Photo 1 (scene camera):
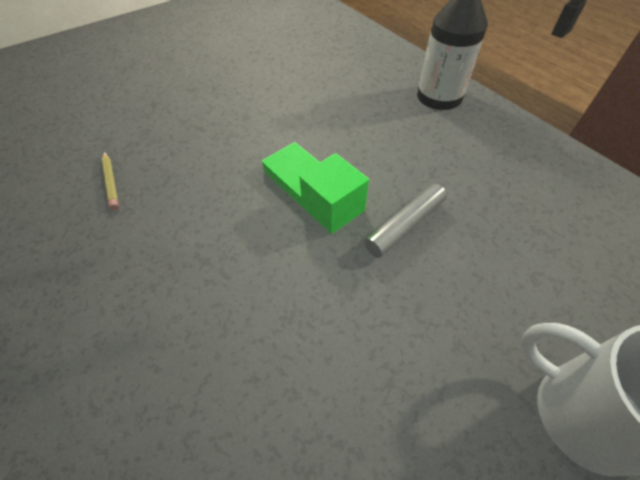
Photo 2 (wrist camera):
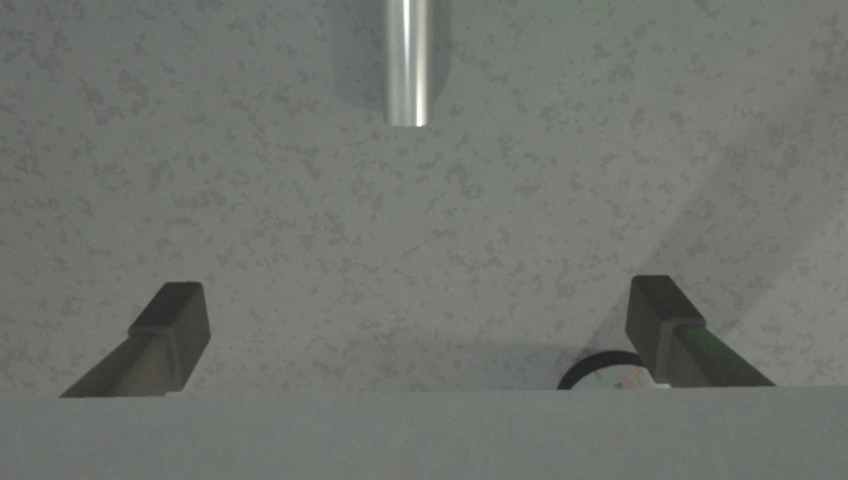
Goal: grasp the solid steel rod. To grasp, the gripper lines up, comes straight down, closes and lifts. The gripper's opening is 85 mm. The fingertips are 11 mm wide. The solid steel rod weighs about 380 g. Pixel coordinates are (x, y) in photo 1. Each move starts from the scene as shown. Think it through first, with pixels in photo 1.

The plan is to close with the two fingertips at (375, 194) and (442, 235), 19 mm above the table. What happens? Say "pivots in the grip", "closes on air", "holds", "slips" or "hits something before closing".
Way in: clear.
The fingers overlap it by 4 mm from their tips.
They meet a corner or a slope.
That's too steep for friction to hold.
Answer: slips

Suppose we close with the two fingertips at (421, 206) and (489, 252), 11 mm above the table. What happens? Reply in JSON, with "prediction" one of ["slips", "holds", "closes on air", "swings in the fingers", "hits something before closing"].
Way in: a finger hits the solid steel rod at (420, 201).
Answer: {"prediction": "hits something before closing"}

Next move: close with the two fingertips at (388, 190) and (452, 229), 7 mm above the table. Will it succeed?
Way in: clear.
The fingers overlap it by 17 mm from their tips.
Width at the pads: 23 mm
Once gripped, the pads press on it head-on.
Weight: about 380 g
Center of mass: (406, 219), 25 mm horizontally from the middle of where it's gripped
The pads can hold that.
Answer: Yes

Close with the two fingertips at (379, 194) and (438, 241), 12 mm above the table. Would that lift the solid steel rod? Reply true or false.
Way in: clear.
The fingers overlap it by 12 mm from their tips.
Width at the pads: 23 mm
Once gripped, the pads press on it about 5° from head-on.
Weight: about 380 g
Center of mass: (406, 219), 2 mm horizontally from the middle of where it's gripped
The pads can hold that.
Answer: true

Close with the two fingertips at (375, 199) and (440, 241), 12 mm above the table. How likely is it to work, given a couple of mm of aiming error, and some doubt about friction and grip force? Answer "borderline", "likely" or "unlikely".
Way in: clear.
The fingers overlap it by 12 mm from their tips.
Width at the pads: 23 mm
Once gripped, the pads press on it about 5° from head-on.
Weight: about 380 g
Center of mass: (406, 219), 1 mm horizontally from the middle of where it's gripped
The pads can hold that.
Answer: likely

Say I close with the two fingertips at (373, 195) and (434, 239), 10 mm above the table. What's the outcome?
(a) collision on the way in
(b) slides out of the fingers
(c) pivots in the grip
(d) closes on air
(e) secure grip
Way in: clear.
The fingers overlap it by 14 mm from their tips.
Width at the pads: 23 mm
Once gripped, the pads press on it head-on.
Weight: about 380 g
Center of mass: (406, 219), 1 mm horizontally from the middle of where it's gripped
The pads can hold that.
Answer: e
